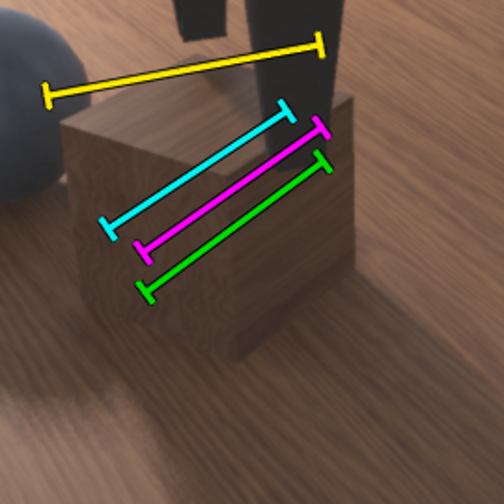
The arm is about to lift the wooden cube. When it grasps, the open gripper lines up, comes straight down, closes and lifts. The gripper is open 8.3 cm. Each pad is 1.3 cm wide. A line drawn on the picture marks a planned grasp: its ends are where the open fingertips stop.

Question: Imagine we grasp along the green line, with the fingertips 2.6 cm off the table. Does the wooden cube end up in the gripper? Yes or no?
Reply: Yes
